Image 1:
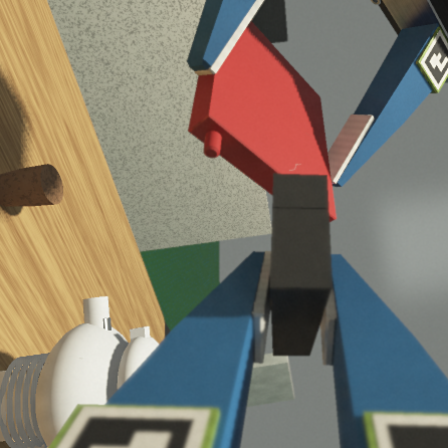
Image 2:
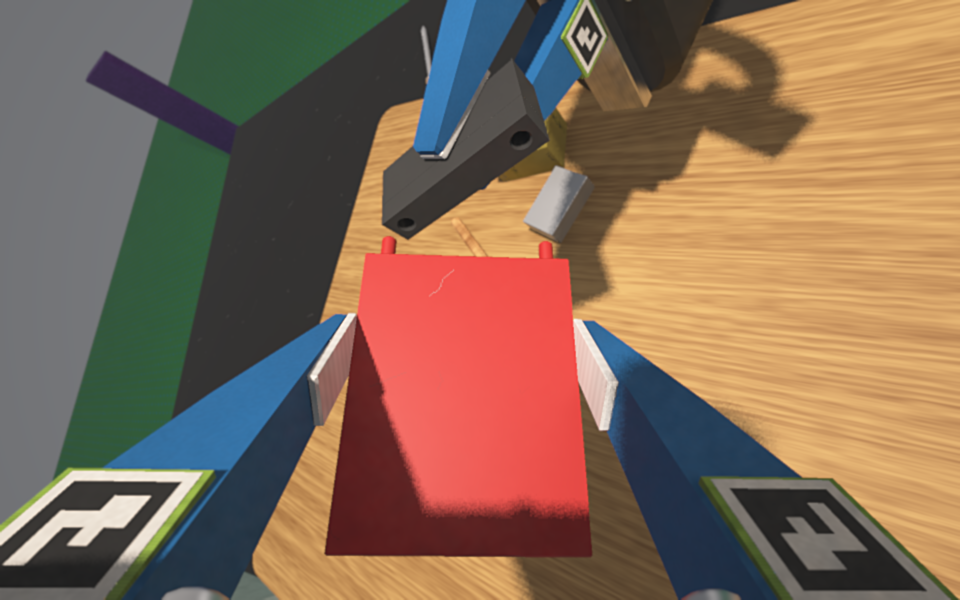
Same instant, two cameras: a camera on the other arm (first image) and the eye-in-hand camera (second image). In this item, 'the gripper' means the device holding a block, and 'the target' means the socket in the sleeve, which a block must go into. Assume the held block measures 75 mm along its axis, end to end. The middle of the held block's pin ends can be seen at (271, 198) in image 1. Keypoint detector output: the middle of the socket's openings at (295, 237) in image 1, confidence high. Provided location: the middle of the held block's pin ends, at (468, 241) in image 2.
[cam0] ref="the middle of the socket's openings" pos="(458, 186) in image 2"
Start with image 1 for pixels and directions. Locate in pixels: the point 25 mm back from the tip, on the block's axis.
(271, 140)
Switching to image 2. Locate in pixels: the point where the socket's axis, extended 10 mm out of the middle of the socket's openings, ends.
(461, 212)
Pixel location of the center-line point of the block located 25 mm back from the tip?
(465, 325)
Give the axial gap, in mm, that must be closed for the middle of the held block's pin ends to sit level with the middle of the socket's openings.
13.9 mm
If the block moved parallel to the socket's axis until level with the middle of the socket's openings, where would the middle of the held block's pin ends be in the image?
(463, 204)
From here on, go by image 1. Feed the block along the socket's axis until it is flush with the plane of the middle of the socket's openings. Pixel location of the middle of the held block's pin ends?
(270, 243)
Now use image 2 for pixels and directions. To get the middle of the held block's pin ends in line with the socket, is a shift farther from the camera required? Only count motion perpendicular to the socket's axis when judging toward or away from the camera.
No
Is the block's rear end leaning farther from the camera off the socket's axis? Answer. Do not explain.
Yes
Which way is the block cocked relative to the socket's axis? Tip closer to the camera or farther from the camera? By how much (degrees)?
8° closer
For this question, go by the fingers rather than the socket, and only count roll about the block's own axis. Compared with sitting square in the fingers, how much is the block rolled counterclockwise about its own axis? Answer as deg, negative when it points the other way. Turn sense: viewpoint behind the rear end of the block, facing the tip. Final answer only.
0
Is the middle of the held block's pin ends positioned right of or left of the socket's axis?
Right
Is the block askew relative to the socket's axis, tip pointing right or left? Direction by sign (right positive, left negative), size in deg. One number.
7
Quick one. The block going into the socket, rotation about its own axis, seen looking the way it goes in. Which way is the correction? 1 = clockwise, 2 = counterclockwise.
2
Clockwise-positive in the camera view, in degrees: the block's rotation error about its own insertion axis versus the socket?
42°
